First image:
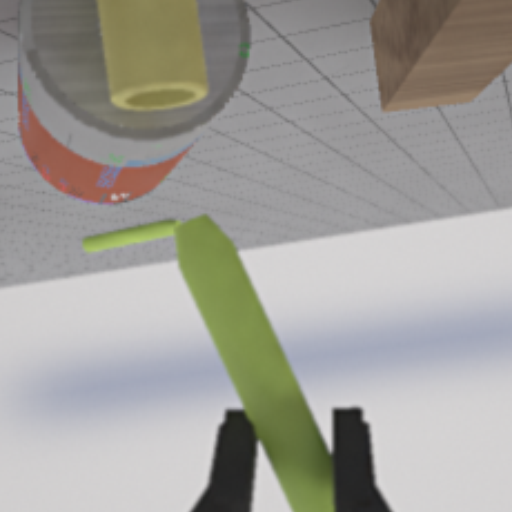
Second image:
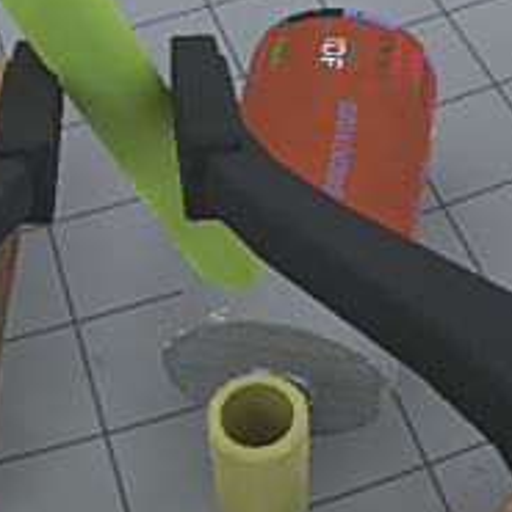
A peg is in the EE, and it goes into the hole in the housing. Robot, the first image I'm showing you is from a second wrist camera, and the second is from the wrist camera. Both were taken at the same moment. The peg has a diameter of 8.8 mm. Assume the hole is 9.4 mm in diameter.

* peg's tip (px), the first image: (190, 221)
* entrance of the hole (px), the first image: (160, 98)
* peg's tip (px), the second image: (241, 271)
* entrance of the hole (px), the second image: (256, 415)
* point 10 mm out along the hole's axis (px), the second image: (253, 377)
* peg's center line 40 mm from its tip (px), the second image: (97, 59)
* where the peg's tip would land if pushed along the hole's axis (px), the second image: (247, 335)
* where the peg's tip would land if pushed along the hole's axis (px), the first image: (175, 116)
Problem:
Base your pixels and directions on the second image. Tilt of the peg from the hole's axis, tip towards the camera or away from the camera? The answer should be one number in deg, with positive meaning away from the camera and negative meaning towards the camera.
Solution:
-1
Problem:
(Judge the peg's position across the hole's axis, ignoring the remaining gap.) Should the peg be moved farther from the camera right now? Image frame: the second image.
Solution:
No
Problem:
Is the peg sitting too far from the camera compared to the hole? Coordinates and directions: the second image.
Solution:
Yes
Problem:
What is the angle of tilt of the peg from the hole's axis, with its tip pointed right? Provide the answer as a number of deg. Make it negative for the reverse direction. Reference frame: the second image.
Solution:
17
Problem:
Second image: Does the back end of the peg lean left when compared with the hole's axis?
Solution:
yes
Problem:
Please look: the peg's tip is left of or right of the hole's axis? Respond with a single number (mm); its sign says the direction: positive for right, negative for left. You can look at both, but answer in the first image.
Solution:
2
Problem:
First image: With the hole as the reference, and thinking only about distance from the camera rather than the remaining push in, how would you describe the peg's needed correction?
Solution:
Closer to the camera
